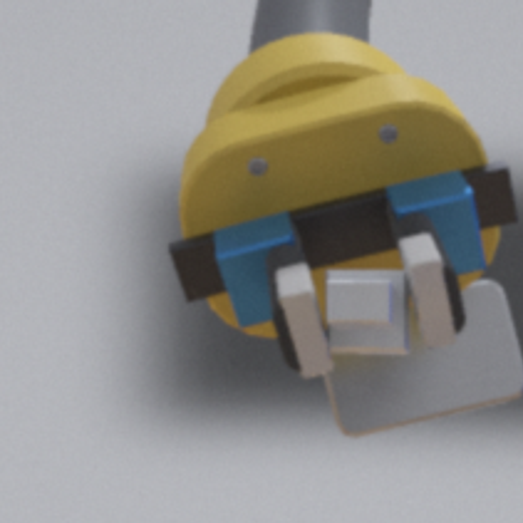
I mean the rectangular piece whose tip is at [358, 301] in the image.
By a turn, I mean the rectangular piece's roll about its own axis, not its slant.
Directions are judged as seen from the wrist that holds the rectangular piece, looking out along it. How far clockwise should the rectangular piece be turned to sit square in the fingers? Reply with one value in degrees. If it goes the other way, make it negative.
15
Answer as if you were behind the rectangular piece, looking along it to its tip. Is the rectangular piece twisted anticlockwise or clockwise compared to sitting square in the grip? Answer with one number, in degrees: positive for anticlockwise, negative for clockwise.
15
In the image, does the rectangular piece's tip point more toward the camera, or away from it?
Toward
